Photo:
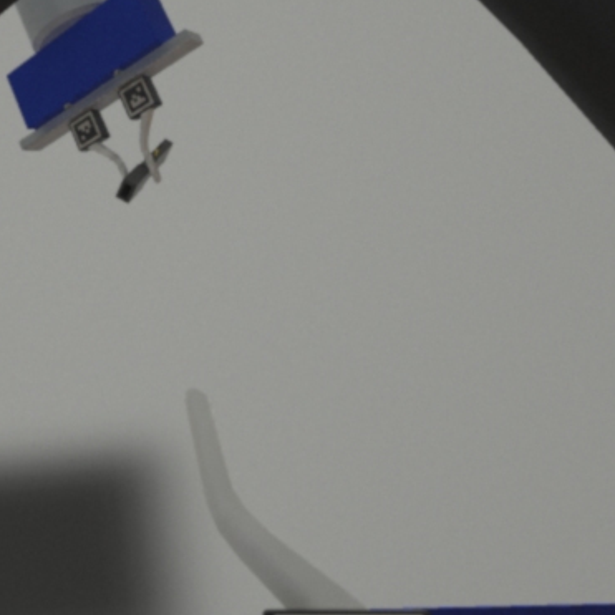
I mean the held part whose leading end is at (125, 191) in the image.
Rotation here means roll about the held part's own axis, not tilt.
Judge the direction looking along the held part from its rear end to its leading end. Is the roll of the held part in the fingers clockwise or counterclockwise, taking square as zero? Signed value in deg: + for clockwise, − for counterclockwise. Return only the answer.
32
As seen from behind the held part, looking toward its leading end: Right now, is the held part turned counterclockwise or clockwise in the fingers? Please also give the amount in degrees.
32° clockwise
